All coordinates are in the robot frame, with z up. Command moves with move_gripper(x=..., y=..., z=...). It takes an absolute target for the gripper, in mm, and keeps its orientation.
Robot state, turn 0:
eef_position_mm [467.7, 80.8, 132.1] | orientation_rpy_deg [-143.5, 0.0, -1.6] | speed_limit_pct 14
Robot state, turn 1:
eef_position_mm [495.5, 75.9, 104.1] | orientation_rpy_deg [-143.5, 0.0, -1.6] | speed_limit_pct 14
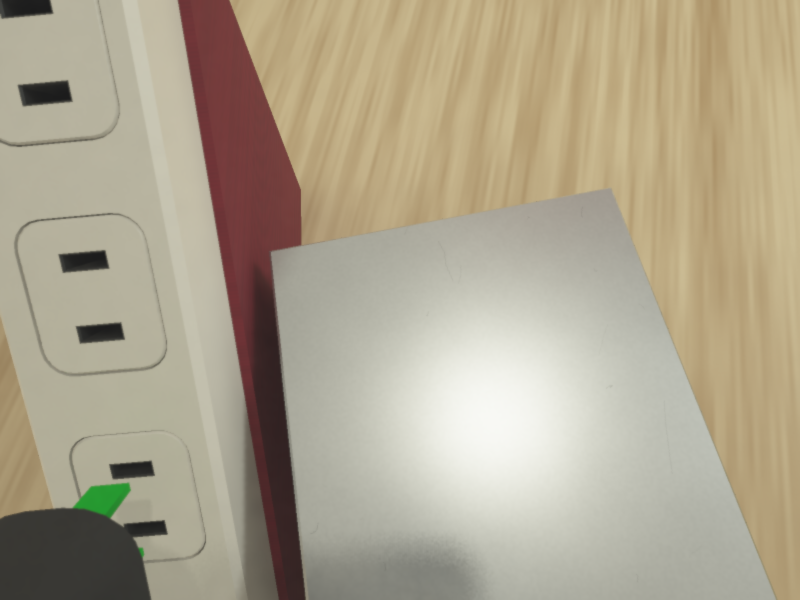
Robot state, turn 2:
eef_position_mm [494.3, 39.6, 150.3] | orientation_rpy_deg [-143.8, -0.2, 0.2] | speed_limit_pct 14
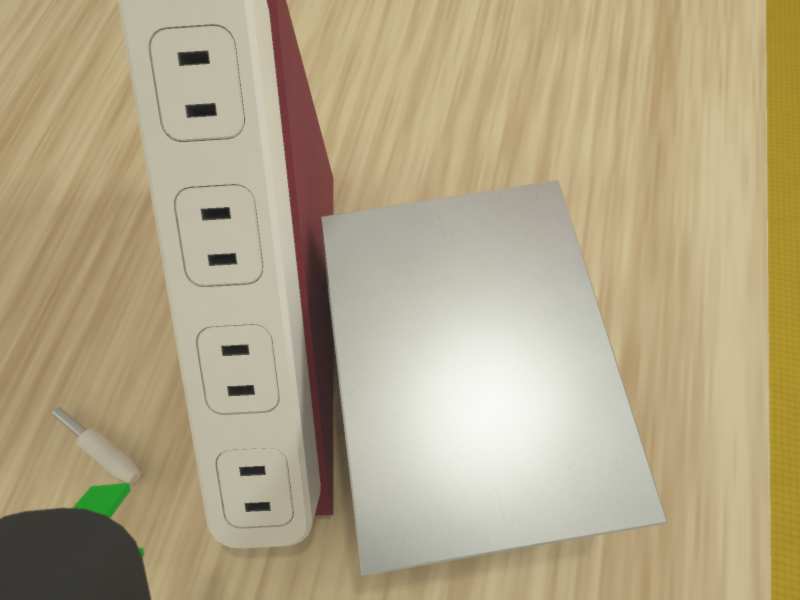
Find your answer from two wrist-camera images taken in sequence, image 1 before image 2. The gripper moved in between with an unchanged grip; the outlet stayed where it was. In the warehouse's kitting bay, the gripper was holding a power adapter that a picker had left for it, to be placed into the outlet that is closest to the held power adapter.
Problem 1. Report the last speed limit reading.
14%
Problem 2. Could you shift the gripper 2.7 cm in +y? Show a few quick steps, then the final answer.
Now at [494.3, 39.6, 150.3]
Move by [0.0, 27.0, 0.0]
x: 494.3 + 0.0 = 494.3
y: 39.6 + 27.0 = 66.6
z: 150.3 + 0.0 = 150.3
Final answer: move_gripper(x=494.3, y=66.6, z=150.3)
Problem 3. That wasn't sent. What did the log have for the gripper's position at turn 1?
[495.5, 75.9, 104.1]
